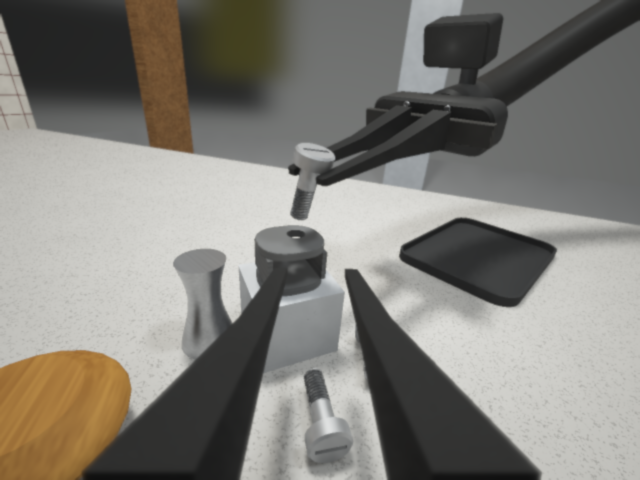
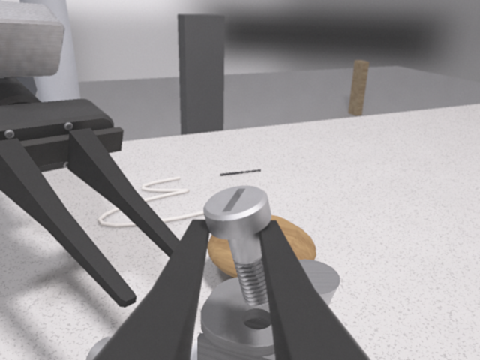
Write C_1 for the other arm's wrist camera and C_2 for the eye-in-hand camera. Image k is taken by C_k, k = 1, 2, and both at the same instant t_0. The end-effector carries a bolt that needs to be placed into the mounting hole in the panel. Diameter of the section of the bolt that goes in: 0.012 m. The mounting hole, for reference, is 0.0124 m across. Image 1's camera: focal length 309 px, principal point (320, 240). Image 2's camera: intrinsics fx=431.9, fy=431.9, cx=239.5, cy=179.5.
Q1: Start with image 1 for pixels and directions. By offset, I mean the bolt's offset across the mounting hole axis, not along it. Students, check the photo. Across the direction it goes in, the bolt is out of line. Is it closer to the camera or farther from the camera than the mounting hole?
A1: Farther

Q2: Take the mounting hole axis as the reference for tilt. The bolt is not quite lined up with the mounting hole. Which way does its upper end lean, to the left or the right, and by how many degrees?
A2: To the right, 11°

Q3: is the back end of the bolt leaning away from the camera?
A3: no

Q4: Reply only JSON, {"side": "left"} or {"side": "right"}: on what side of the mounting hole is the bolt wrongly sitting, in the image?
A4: {"side": "right"}

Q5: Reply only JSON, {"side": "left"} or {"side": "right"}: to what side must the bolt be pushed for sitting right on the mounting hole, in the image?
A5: {"side": "left"}
